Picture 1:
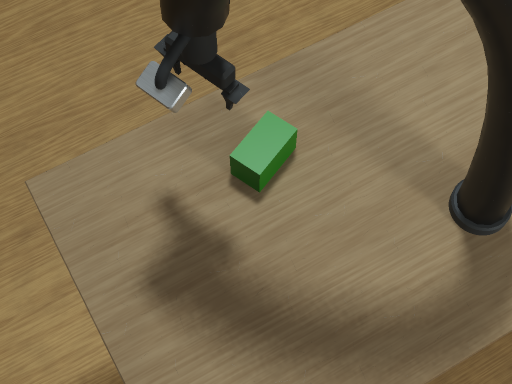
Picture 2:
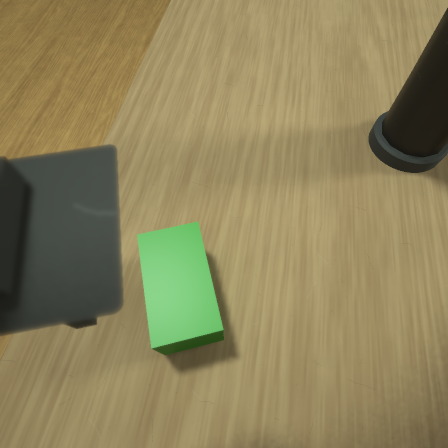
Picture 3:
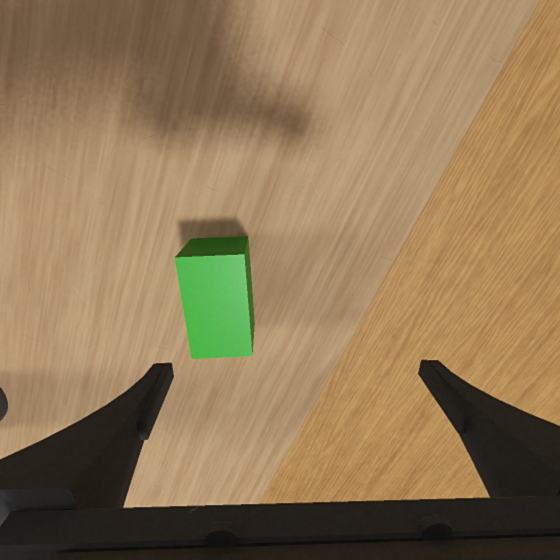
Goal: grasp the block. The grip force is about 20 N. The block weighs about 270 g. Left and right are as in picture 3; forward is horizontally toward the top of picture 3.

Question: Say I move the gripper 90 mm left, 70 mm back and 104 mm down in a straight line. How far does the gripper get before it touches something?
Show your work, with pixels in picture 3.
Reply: Path of the gripper's tip: [297, 367] to [154, 359]
Height above the table: 214 mm to 110 mm
Nothing is in the way.
Answer: All the way
